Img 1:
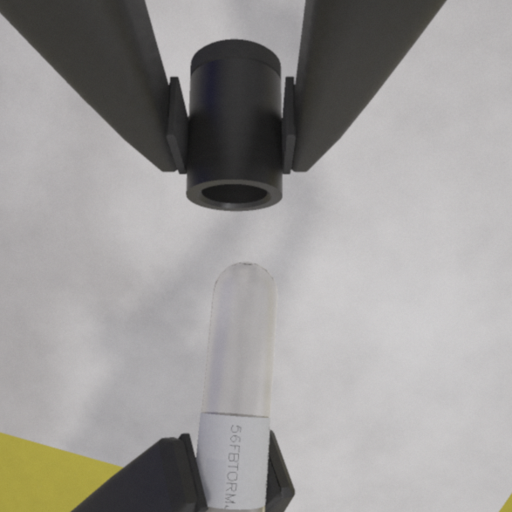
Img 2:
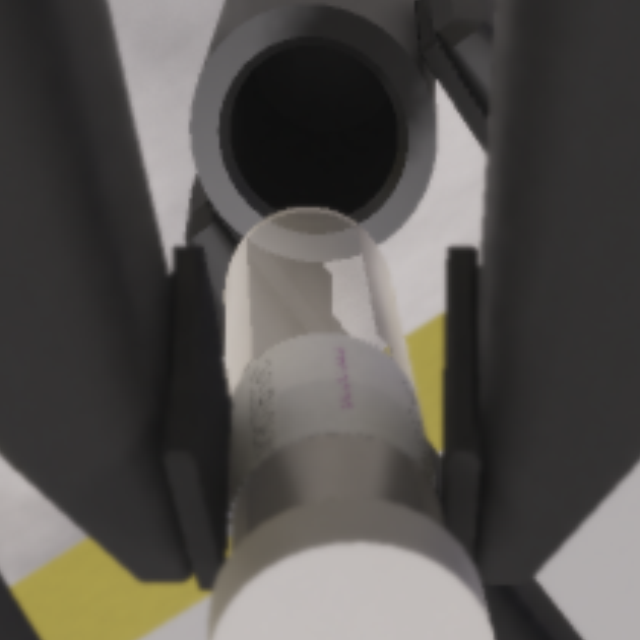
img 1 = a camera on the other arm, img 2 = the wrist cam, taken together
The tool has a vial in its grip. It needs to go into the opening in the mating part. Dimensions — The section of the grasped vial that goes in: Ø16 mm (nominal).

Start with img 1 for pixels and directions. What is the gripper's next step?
Swing the vial's tail end 4.2° right and 3.0° to the far side, pivoting on its tip. Shift the vial 3.5 mm left and 5.2 mm to the far side. Then guide it straight in.
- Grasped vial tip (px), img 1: (247, 263)
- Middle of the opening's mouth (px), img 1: (234, 196)
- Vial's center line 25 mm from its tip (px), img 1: (239, 365)
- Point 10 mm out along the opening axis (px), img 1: (234, 232)
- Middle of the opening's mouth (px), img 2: (313, 138)
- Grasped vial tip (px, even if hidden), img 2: (305, 266)
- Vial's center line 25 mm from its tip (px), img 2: (318, 371)
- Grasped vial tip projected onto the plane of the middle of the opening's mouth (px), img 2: (314, 200)
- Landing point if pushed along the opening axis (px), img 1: (248, 190)
